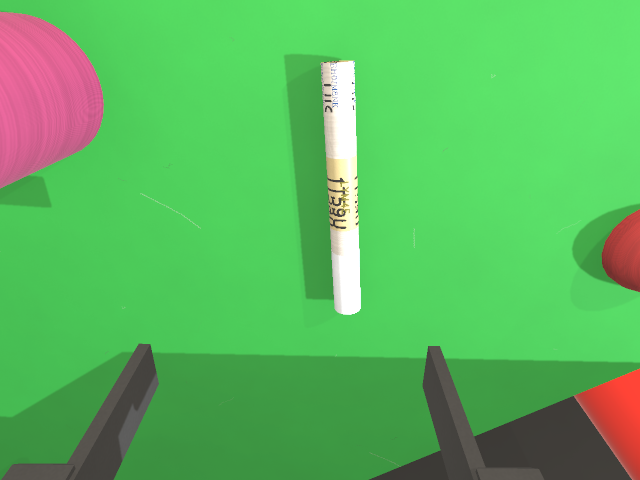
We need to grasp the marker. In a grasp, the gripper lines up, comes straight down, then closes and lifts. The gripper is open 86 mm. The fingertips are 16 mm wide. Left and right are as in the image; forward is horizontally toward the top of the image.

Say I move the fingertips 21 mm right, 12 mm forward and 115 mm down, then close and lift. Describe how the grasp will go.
It's held firmly, and lifts cleanly.

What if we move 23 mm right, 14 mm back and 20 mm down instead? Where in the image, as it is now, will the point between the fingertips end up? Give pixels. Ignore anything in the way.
(356, 355)
